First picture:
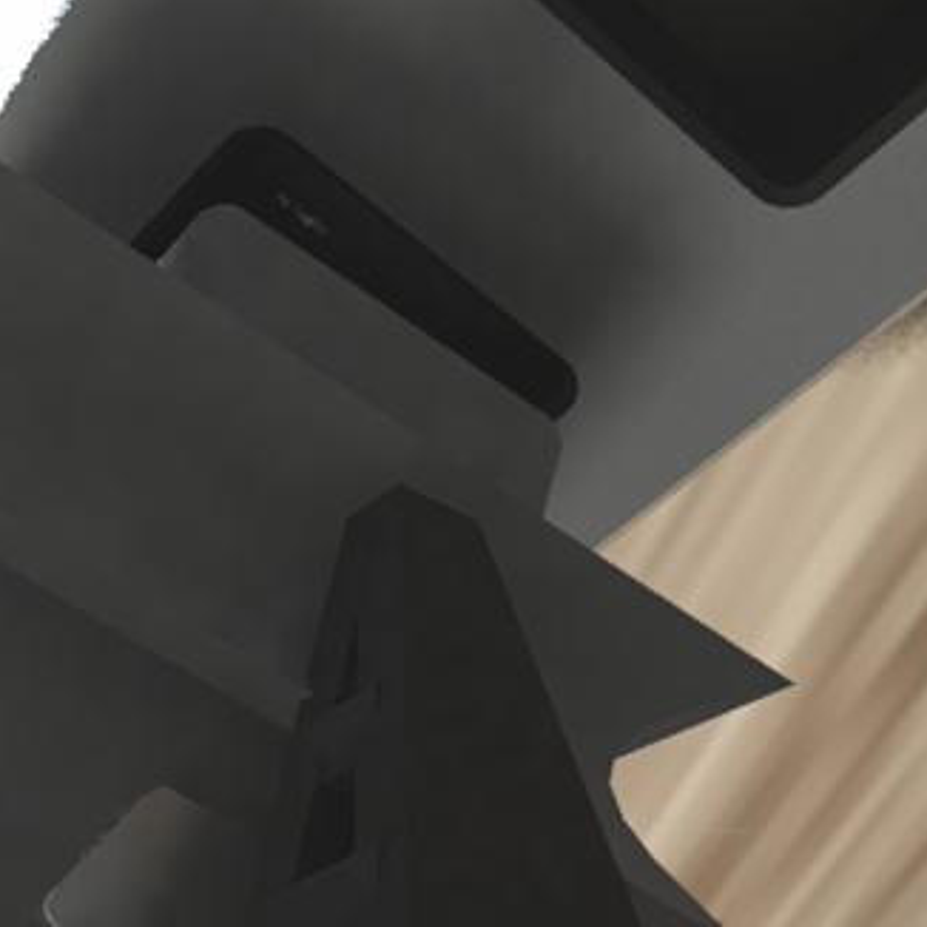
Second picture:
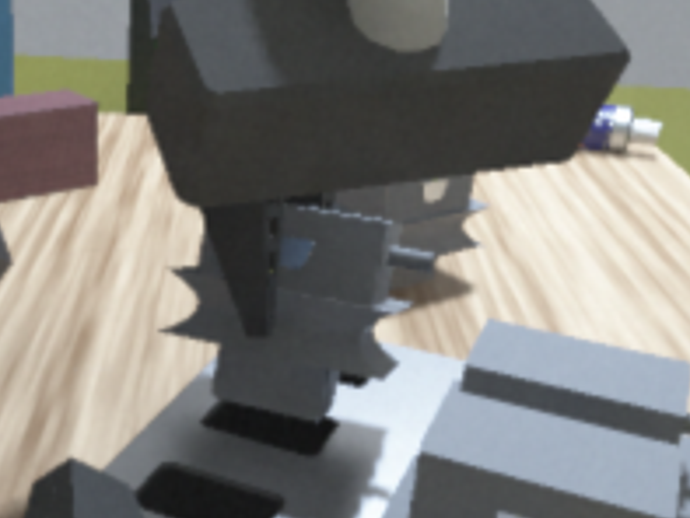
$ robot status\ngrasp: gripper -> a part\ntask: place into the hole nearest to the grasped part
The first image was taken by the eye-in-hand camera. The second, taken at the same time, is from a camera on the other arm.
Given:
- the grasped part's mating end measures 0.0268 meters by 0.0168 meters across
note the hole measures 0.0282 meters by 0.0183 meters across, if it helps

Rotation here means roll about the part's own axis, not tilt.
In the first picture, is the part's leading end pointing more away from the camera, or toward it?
Away
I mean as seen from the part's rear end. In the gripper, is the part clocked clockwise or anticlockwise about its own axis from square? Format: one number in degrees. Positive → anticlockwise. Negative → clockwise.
4.7
